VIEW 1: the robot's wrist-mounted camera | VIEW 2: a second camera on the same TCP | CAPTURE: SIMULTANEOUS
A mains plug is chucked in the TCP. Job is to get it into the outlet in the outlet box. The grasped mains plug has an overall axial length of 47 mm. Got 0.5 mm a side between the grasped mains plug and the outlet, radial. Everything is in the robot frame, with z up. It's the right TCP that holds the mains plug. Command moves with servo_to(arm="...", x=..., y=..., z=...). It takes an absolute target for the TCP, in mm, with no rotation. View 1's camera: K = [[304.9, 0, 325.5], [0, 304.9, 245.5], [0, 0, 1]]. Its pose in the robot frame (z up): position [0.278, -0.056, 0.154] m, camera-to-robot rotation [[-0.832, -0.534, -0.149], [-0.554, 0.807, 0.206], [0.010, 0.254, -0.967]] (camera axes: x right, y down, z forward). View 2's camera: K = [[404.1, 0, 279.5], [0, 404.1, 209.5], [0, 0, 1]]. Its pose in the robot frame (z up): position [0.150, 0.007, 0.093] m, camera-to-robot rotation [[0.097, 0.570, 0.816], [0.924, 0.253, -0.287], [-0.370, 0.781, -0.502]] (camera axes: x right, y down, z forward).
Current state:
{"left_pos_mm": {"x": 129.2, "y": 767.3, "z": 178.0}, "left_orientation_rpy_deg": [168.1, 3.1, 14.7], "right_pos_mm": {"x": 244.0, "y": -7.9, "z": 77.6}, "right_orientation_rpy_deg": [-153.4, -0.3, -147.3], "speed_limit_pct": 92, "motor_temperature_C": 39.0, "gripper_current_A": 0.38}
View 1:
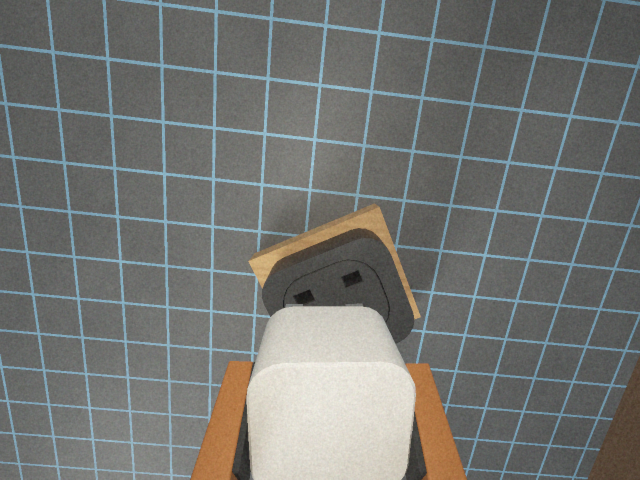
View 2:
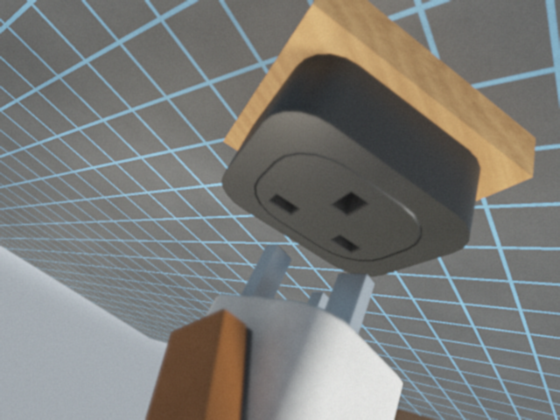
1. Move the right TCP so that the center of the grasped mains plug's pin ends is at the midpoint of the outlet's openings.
servo_to(arm="right", x=240.5, y=-12.6, z=61.8)
